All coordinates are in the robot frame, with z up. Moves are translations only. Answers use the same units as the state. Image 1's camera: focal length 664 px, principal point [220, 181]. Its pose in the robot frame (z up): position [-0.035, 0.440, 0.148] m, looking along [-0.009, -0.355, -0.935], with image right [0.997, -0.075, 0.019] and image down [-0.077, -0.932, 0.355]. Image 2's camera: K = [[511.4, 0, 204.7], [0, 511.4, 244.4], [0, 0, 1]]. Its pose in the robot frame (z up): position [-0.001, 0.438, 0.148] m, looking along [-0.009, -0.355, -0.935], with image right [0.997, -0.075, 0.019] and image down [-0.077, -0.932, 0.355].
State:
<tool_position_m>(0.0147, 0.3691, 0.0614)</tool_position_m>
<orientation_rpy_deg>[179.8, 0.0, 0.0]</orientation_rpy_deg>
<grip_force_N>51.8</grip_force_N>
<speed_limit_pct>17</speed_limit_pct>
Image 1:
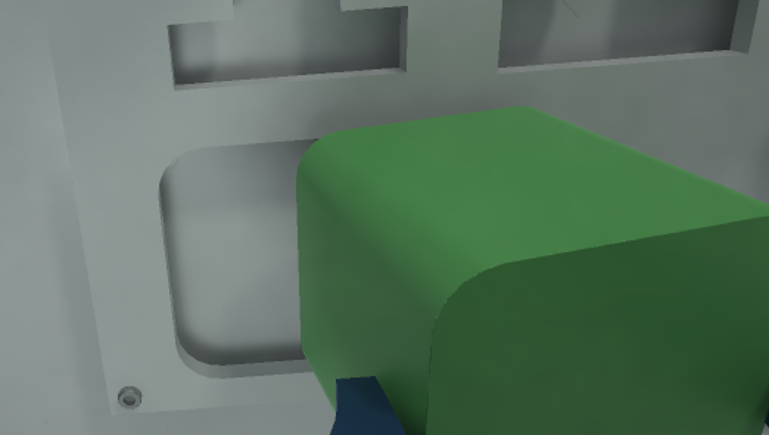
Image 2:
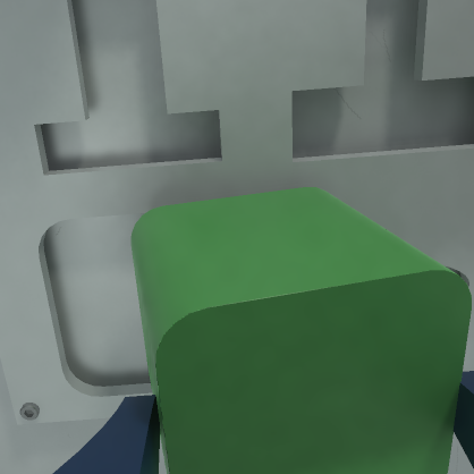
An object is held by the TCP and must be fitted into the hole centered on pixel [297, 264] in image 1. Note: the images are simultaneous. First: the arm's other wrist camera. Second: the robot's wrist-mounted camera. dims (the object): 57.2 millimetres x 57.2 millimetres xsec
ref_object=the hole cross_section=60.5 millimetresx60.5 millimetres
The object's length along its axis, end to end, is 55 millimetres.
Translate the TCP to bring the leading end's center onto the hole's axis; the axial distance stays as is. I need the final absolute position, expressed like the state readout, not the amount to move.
(-0.0123, 0.3622, 0.0614)
